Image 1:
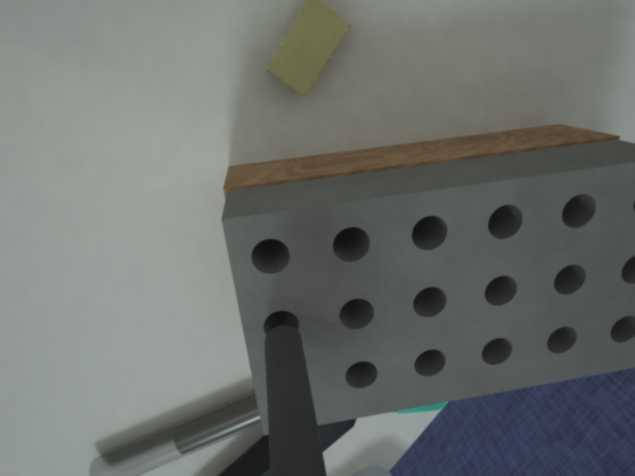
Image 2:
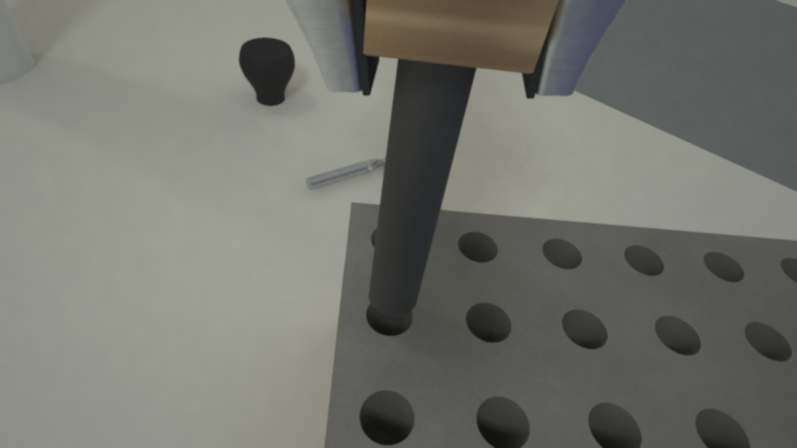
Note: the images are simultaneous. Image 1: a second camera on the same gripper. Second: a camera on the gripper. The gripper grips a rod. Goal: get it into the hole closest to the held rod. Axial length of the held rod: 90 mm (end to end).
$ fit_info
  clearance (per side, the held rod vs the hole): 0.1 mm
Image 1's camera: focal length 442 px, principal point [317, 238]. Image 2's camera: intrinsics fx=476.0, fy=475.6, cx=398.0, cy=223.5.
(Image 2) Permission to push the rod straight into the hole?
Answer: Yes. It's lined up and straight, so push it straight in.
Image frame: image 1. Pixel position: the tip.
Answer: [283, 341]
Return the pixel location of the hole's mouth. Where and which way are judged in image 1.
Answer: [281, 326]
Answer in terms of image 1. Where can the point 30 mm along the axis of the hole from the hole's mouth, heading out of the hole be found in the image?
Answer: [287, 377]
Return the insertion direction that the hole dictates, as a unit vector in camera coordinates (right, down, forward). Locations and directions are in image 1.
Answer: [-0.13, -0.36, 0.92]
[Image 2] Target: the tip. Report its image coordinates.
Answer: [393, 295]
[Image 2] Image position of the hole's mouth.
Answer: [389, 315]
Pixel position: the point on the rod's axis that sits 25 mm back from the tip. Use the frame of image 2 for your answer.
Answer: [404, 235]
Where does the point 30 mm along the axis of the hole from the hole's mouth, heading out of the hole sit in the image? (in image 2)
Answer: [401, 248]
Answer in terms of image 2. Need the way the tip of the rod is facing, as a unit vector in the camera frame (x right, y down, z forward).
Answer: [-0.12, 0.68, 0.72]
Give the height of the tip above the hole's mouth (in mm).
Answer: 9.9
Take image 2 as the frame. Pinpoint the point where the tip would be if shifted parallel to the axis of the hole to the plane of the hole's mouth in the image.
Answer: [389, 315]
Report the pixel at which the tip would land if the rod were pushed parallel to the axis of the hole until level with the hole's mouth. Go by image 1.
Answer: [281, 326]
